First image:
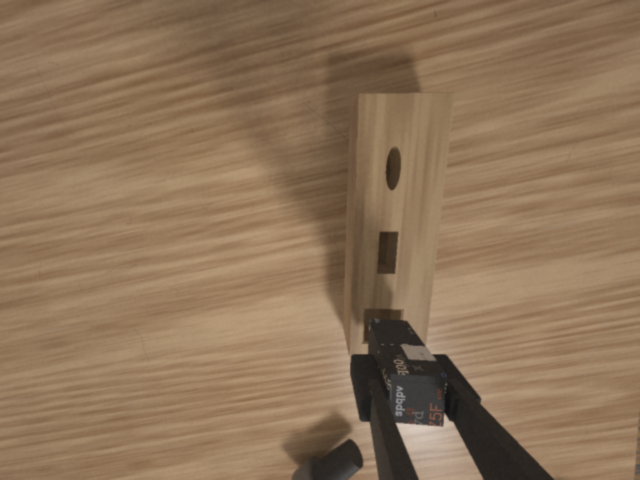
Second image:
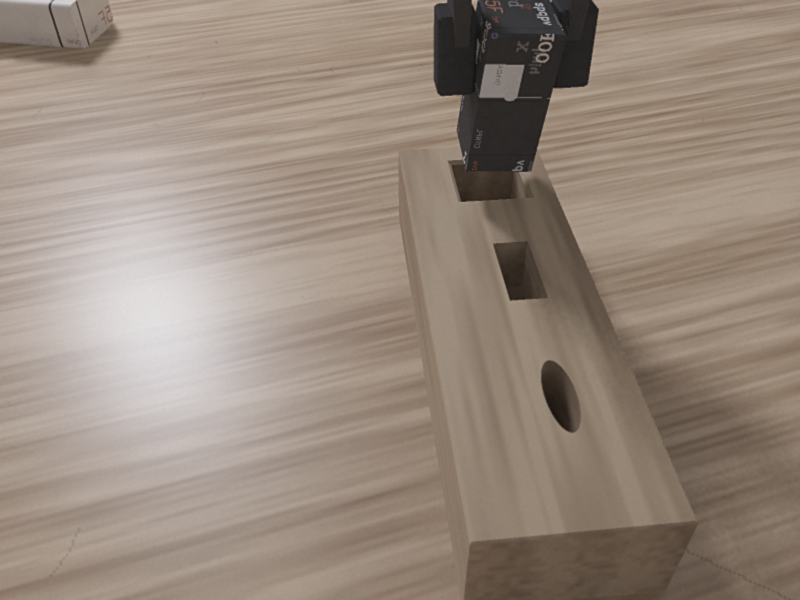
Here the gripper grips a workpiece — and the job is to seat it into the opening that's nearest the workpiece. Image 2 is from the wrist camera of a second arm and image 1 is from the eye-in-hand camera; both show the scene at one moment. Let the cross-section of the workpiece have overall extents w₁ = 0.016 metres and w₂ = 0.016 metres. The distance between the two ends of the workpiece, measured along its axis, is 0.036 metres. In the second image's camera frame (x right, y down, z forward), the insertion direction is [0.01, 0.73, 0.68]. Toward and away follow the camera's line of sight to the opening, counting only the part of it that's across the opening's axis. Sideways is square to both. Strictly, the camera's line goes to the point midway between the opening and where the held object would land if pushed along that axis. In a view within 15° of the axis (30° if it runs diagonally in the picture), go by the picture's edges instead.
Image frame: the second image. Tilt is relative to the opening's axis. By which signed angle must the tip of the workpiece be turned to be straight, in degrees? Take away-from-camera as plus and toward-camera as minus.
-5°
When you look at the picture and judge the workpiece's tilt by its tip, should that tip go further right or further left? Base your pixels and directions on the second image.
The tip should go further right.
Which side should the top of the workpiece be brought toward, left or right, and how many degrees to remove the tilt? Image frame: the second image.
Left, 6°
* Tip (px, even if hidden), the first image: [386, 336]
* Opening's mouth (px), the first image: [382, 326]
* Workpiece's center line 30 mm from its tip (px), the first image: [409, 385]
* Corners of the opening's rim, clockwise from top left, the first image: [365, 310], [402, 310], [399, 342], [363, 342]
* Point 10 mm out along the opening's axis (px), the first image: [389, 339]
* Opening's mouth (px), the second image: [489, 178]
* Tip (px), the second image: [492, 152]
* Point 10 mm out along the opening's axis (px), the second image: [492, 143]
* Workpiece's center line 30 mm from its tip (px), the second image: [516, 40]
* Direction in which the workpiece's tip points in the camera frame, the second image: [-0.08, 0.65, 0.75]
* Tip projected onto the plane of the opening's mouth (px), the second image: [490, 178]
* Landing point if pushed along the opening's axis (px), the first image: [381, 326]
